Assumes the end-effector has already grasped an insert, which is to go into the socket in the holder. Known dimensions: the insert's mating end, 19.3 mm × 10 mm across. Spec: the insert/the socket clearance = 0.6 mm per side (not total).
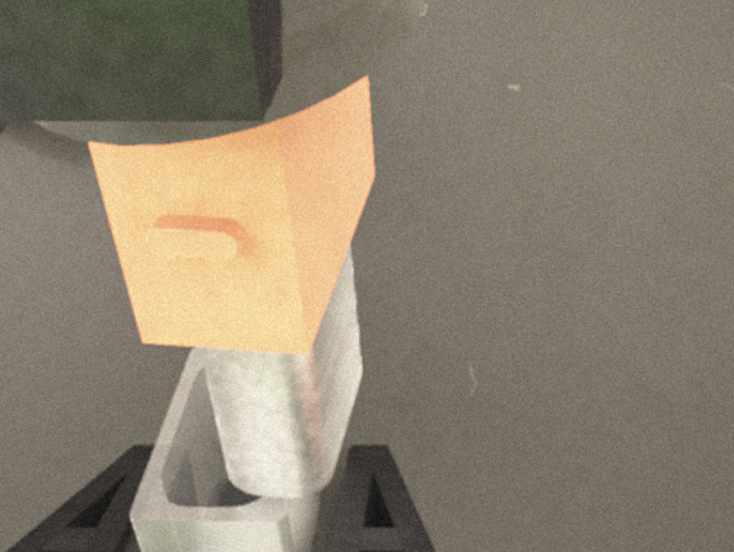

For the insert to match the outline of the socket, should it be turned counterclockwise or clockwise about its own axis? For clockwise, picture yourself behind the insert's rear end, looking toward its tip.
counterclockwise

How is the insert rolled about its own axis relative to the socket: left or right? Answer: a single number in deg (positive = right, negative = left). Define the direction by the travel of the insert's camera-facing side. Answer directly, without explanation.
-6

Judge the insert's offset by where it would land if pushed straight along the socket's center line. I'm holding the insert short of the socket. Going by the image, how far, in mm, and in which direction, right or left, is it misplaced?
6.3 mm, right

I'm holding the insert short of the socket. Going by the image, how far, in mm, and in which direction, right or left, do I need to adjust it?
6.3 mm, left

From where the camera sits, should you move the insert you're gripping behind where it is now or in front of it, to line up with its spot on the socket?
Behind

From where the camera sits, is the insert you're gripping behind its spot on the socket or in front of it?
In front

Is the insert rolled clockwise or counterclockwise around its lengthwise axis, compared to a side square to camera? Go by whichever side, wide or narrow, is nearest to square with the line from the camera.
clockwise
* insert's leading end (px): [299, 423]
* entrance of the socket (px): [234, 424]
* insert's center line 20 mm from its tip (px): [275, 262]
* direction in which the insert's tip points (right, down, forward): [0.00, 0.83, 0.56]
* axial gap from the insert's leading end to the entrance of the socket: 0.2 mm
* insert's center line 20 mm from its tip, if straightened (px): [275, 262]
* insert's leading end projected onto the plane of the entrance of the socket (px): [300, 424]
